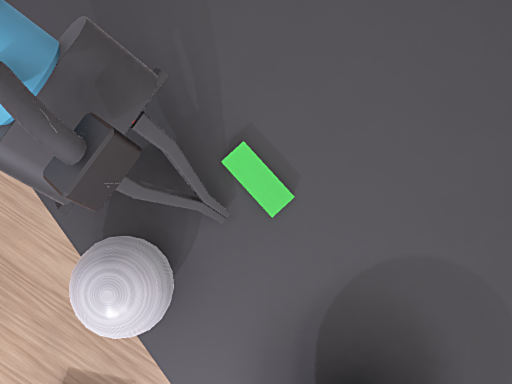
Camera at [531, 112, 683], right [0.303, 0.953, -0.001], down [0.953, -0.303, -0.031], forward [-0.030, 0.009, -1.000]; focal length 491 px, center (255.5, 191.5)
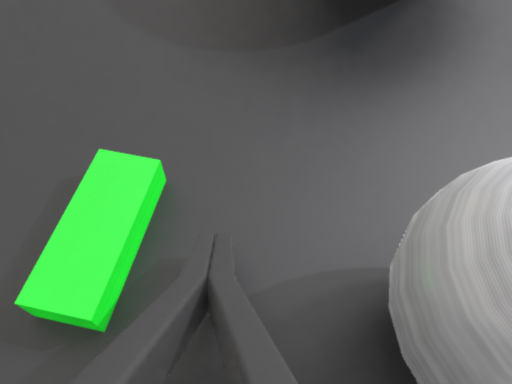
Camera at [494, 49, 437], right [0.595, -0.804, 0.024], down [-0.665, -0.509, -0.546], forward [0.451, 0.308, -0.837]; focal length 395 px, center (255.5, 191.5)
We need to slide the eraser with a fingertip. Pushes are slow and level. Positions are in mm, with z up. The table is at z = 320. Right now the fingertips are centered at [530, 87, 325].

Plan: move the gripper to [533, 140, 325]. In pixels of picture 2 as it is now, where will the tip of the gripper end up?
[106, 161]

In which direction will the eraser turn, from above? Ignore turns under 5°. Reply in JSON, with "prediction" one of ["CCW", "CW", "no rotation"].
{"prediction": "CCW"}
